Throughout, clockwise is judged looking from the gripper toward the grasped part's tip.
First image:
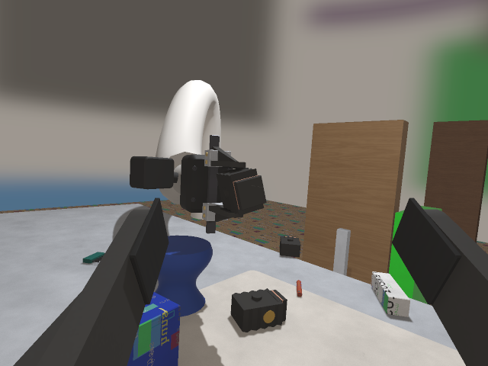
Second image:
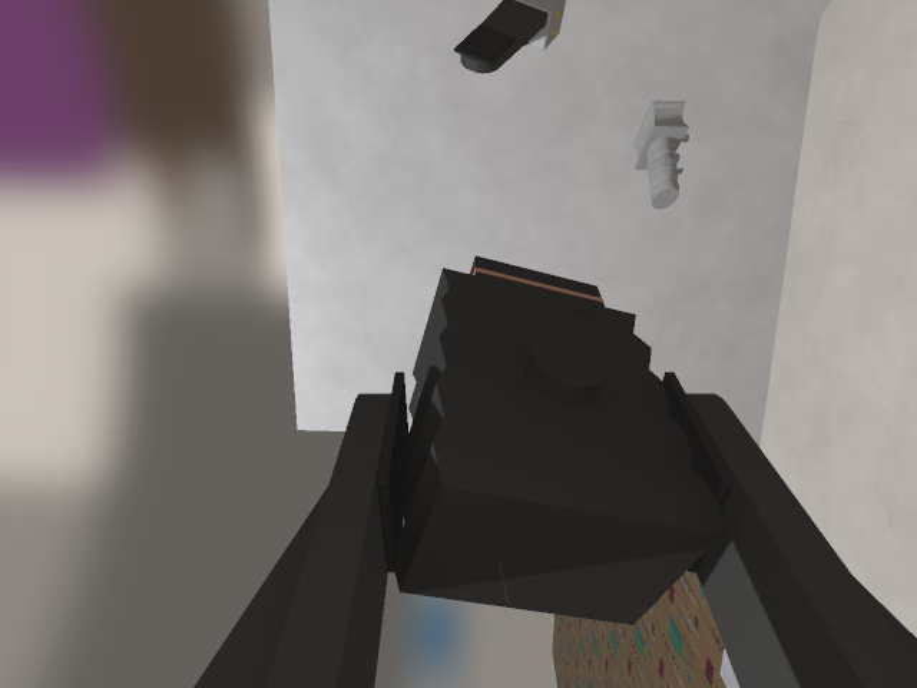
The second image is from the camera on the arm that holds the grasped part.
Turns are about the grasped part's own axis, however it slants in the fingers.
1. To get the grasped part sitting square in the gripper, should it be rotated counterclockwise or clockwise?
counterclockwise
